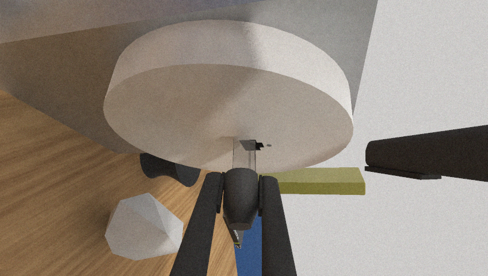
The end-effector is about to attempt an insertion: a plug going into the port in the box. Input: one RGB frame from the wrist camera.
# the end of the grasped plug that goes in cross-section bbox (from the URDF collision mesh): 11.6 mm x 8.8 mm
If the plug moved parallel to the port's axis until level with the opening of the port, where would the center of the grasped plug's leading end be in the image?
[242, 135]

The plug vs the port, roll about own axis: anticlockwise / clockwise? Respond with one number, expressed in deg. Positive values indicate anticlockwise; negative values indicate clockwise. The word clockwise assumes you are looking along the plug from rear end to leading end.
-15.7

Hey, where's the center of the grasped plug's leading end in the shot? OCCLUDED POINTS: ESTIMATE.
[241, 143]

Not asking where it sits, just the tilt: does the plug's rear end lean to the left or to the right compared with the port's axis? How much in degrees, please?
3.3° right

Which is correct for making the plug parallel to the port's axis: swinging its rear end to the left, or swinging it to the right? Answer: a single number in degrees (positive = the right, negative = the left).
-3.3

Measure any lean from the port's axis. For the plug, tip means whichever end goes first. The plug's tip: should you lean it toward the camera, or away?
toward

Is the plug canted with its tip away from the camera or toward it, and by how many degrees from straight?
Tip away from the camera, 9.3°

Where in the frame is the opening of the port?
[250, 145]

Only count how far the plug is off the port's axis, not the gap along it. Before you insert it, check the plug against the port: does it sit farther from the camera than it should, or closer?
Closer

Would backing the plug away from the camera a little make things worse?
No

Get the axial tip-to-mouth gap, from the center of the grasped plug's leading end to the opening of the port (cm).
0.4

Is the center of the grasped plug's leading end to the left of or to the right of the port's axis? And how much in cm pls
0.4 cm left

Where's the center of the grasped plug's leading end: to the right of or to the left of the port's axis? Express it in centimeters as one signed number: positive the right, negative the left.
-0.4

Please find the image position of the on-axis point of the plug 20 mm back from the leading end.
[240, 188]
